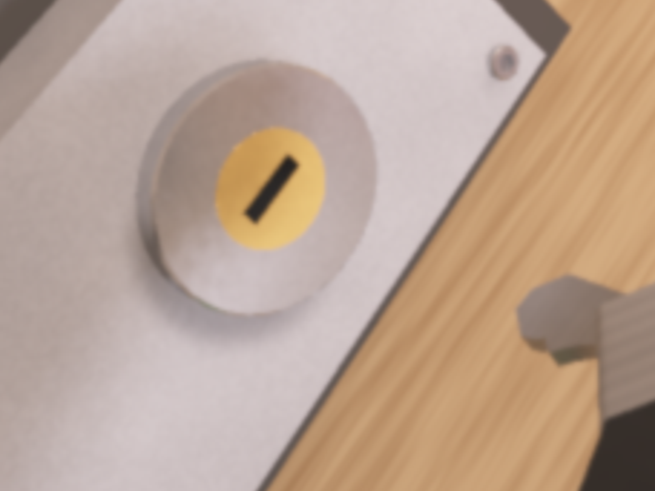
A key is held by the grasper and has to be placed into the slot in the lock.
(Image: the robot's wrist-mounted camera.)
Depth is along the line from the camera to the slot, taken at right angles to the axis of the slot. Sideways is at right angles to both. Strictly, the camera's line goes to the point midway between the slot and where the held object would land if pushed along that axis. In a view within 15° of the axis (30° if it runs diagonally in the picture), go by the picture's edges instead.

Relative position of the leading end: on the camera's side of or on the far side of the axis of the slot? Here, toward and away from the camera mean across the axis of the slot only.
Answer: Far side
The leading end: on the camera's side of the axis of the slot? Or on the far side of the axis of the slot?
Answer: Far side
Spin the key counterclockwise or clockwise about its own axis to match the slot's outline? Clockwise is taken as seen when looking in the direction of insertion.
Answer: Counterclockwise
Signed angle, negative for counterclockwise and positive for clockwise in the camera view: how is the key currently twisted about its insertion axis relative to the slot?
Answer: 9°
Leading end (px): [528, 305]
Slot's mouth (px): [271, 188]
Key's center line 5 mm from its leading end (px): [561, 319]
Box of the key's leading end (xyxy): [515, 289, 541, 322]
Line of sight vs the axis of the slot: 28 degrees
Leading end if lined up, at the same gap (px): [469, 264]
